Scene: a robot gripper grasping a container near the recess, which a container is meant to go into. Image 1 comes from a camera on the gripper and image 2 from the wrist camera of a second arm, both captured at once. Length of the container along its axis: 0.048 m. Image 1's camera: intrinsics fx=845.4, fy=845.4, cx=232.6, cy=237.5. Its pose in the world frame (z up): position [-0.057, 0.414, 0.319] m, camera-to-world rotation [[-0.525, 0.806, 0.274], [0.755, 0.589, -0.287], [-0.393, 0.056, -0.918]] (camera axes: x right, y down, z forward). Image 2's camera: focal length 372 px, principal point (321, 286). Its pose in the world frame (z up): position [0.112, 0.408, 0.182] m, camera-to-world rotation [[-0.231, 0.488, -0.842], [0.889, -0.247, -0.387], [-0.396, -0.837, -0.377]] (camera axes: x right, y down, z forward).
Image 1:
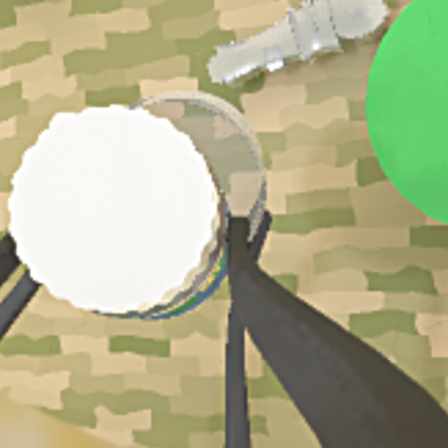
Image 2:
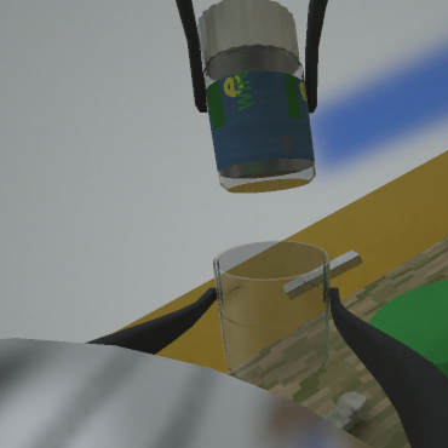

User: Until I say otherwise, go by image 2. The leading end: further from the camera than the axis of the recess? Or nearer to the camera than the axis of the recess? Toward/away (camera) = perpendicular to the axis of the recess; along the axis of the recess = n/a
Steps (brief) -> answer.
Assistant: Leading end at (269, 186), recess at (272, 257)
Gap along the axis ≈ 26.9 mm
Pushed straight in, it lands at (273, 263)
Its miss has a component of 6.0 px nearer to the camera
Scale that way ≈ 0.94 px/mm
Offset = 6.0 / 0.94 = 6.4 mm
Answer: Nearer
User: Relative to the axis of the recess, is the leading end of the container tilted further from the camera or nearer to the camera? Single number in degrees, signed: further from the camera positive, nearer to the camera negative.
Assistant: -17
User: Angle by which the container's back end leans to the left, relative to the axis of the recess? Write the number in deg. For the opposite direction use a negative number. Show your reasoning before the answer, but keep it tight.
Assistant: Leading end at (269, 186)
30 mm back along its center line: (255, 89)
If it were straight, that would be at (263, 82)
The difference has a component of 8.4 px to the left
At about 3.32 px/mm, that's 8.4 / 3.32 = 2.5 mm
Its back end leans asin(2.5 / 30) = 5° that way, so its leading end points to the right
Answer: 5
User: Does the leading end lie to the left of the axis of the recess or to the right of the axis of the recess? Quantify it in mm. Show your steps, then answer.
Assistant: Leading end at (269, 186), recess at (272, 257)
Gap along the axis ≈ 26.9 mm
Pushed straight in, it lands at (273, 263)
Its miss has a component of 1.1 px to the right
Scale that way ≈ 2.76 px/mm
Offset = 1.1 / 2.76 = 0.4 mm
Answer: 0.4 mm right
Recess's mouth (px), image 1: (172, 190)
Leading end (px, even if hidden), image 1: (157, 241)
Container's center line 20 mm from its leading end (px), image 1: (141, 229)
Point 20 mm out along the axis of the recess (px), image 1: (164, 204)
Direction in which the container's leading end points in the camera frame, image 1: [0.05, 0.10, 0.99]
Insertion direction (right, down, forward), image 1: [0.02, -0.20, 0.98]
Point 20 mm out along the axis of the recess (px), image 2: (269, 203)
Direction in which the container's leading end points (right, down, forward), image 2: [0.12, 0.98, 0.14]
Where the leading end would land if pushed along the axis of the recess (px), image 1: (169, 217)
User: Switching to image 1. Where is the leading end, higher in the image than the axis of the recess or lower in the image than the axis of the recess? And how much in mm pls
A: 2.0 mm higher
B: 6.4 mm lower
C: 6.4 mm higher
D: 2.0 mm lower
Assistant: B
